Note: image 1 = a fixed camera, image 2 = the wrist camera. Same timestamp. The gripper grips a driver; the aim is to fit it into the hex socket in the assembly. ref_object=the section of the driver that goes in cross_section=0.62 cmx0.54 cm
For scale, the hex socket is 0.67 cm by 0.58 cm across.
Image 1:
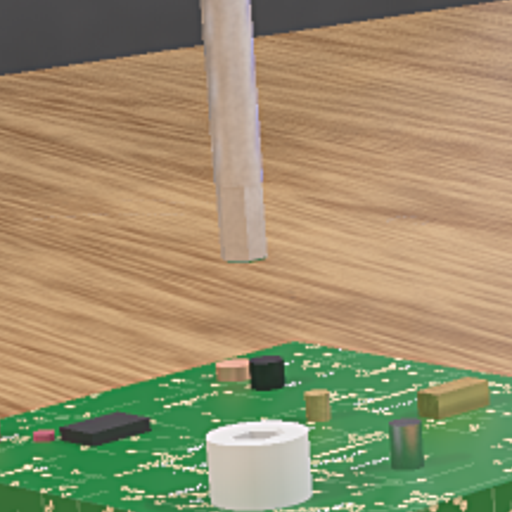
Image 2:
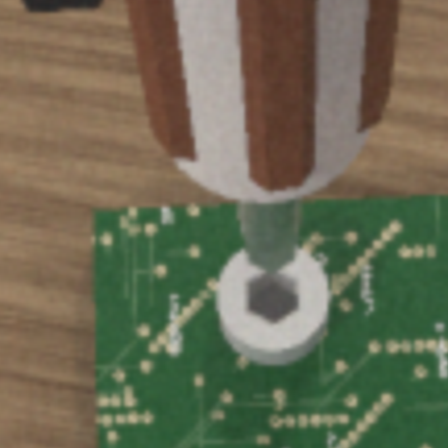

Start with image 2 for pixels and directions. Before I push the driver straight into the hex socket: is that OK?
Yes. It's lined up and straight, so push it straight in.
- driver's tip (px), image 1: (244, 259)
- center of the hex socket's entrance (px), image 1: (256, 433)
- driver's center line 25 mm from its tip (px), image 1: (230, 64)
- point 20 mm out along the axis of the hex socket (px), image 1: (245, 280)
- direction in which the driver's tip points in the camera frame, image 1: [0.07, 0.98, 0.21]
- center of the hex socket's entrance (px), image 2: (272, 295)
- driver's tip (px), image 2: (270, 247)
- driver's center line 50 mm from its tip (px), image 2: (264, 106)
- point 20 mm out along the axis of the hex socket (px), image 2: (271, 253)
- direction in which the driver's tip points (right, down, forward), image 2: [0.05, 0.27, 0.96]
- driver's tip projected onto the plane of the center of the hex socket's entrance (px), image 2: (273, 296)
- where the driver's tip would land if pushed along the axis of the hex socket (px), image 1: (257, 433)
